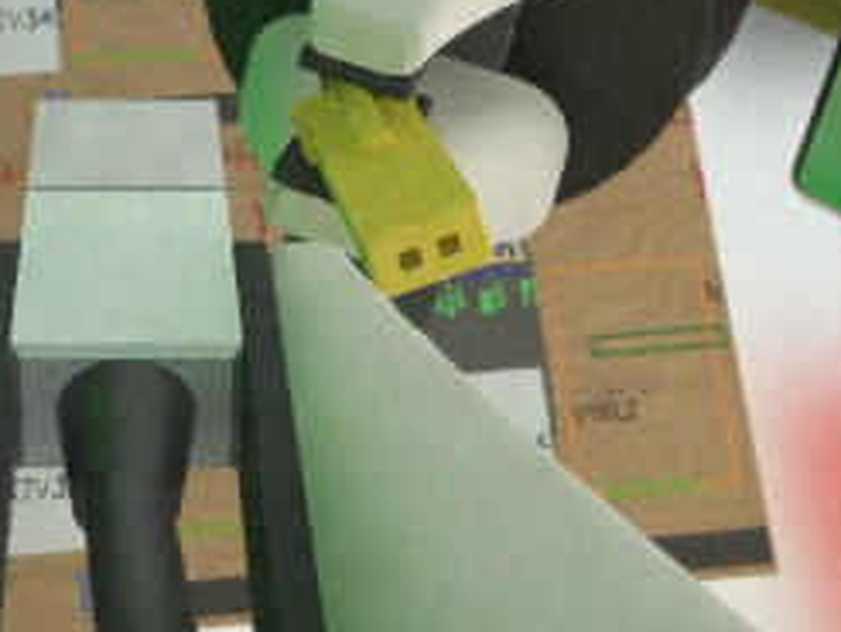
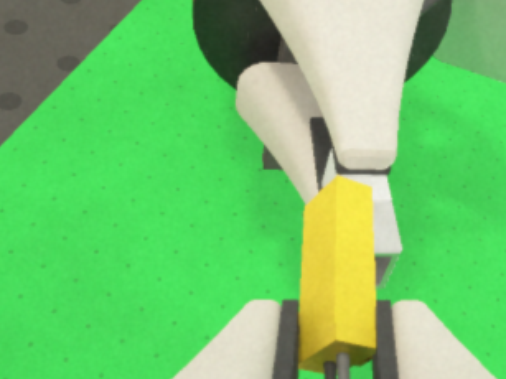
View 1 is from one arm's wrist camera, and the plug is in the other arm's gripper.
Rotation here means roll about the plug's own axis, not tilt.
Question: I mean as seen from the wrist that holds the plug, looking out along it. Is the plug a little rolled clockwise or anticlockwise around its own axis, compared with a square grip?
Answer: Clockwise
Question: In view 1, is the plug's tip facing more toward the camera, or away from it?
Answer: Toward
